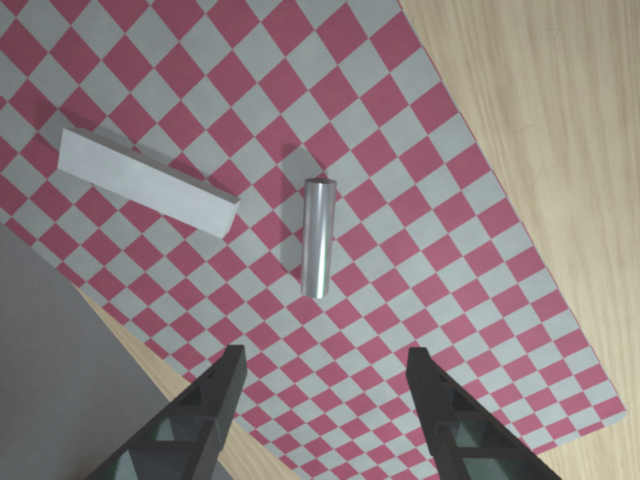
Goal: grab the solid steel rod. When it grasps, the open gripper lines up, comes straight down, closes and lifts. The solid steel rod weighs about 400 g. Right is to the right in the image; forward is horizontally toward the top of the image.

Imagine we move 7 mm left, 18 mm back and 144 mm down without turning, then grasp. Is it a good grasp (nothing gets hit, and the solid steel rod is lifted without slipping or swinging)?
No.

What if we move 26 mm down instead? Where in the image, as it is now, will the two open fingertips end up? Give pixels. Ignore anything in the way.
(262, 313) and (391, 315)

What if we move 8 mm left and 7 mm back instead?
(225, 373) and (381, 376)

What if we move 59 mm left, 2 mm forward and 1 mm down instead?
(74, 348) and (231, 351)

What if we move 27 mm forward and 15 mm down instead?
(250, 267) and (403, 268)

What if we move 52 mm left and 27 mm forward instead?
(74, 286) and (246, 288)

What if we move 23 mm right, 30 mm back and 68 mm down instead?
(319, 315) and (413, 316)

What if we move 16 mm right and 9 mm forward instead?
(291, 338) and (458, 341)
